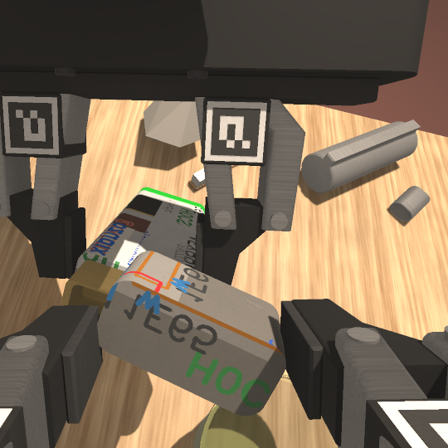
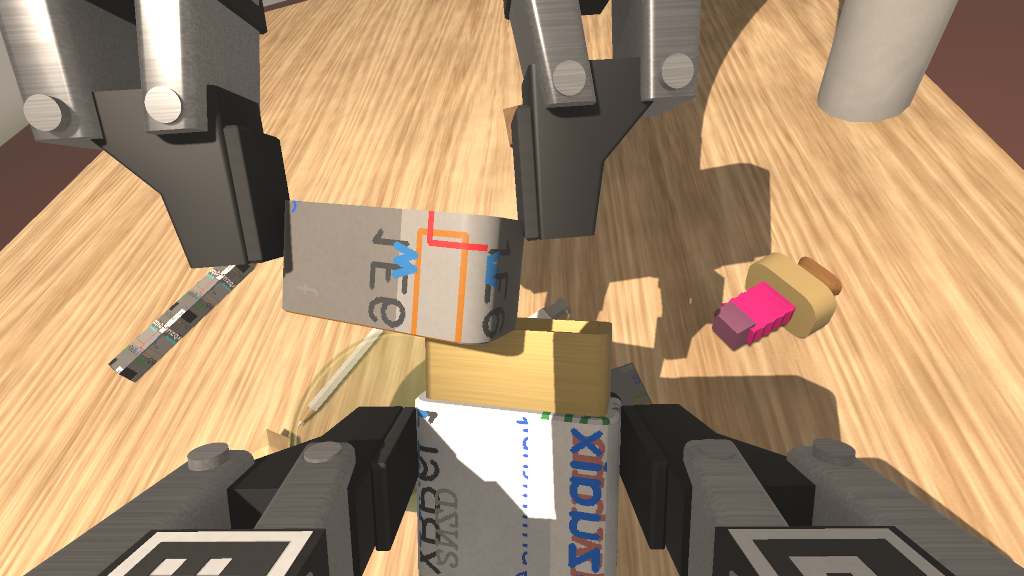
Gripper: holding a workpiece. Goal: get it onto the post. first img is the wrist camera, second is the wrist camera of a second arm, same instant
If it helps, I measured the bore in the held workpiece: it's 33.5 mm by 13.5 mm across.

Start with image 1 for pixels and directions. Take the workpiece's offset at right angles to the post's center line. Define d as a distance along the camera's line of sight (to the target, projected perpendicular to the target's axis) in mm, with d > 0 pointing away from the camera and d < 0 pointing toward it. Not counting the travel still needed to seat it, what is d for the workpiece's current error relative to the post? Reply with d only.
-10.6
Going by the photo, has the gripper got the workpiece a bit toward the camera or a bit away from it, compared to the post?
A bit toward the camera, 10.6 mm.
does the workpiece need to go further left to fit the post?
yes
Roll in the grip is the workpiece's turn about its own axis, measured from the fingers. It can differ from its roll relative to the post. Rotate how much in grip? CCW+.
+24°
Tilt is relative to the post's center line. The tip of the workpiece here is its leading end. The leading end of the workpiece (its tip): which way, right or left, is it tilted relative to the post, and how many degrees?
Right, 5°
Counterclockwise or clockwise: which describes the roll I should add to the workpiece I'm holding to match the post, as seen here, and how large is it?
Counterclockwise, 5°.
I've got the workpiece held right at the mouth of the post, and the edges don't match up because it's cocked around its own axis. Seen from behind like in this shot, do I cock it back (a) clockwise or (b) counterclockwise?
b
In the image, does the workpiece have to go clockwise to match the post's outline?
No.
